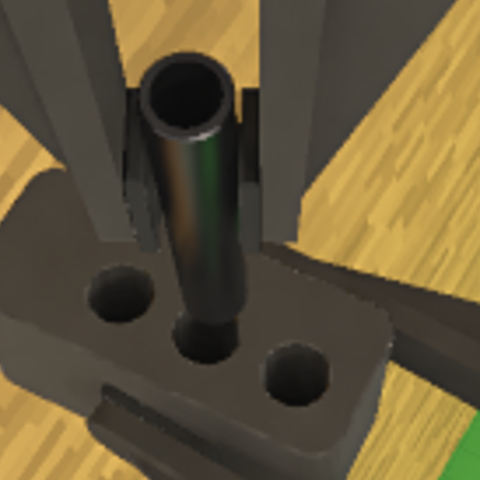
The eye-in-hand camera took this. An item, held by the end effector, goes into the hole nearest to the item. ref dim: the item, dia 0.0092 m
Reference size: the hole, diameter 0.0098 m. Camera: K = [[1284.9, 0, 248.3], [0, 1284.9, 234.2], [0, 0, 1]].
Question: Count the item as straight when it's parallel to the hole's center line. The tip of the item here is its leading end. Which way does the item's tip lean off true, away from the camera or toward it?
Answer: Away
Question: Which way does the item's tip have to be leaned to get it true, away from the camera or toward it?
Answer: Toward
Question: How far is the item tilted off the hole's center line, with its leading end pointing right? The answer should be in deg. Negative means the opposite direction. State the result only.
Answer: +1
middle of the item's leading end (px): (215, 292)
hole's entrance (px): (206, 332)
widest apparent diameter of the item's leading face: 66 px
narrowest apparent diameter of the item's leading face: 63 px
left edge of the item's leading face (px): (182, 295)
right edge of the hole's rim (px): (240, 330)
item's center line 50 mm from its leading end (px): (195, 156)
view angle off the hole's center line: 26 degrees
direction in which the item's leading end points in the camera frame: [0.02, 0.32, 0.95]
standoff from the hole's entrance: 0.0107 m
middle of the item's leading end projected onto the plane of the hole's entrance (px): (217, 326)
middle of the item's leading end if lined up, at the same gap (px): (204, 299)
